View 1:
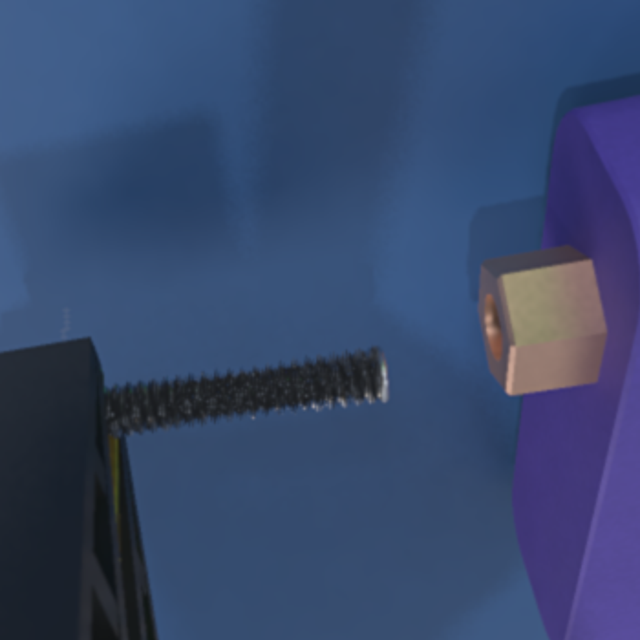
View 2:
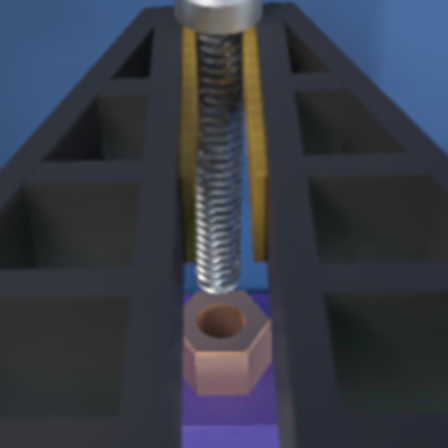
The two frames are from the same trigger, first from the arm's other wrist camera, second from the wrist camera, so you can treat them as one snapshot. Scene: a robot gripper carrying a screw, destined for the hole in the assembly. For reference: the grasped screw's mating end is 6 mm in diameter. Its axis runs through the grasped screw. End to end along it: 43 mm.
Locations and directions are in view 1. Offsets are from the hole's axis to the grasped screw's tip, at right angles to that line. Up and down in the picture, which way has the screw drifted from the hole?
Down

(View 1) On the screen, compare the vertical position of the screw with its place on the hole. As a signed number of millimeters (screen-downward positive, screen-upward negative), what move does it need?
-2.8 mm

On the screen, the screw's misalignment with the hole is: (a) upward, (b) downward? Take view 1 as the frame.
(b) downward

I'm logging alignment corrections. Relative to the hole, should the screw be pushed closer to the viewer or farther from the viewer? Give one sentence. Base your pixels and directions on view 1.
It should be pushed farther from the viewer.
